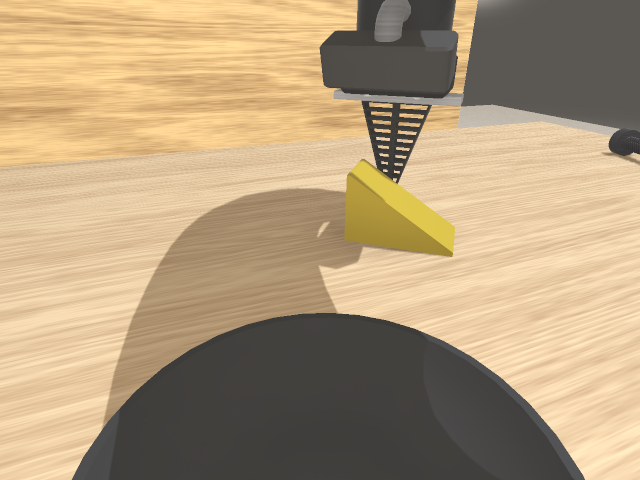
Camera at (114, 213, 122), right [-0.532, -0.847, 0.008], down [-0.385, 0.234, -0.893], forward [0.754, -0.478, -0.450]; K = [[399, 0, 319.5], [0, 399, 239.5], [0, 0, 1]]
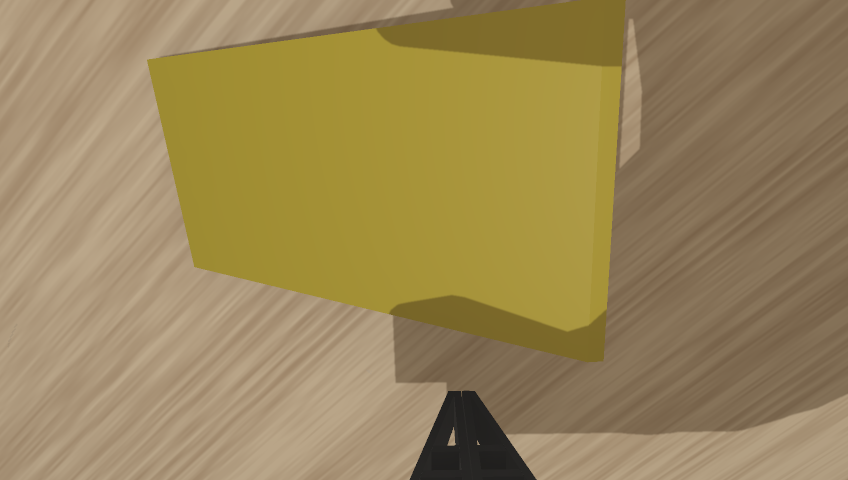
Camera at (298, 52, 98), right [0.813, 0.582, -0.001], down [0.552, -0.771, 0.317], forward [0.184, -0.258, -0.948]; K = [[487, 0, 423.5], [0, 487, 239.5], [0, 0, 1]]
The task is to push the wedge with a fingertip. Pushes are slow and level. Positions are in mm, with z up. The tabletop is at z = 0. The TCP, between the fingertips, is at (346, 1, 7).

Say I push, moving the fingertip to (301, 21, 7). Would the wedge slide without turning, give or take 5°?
No

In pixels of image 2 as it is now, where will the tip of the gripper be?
(342, 224)

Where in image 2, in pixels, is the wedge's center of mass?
(400, 167)

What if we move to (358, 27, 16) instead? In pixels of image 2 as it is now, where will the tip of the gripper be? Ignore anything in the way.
(598, 375)

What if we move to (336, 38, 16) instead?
(544, 270)
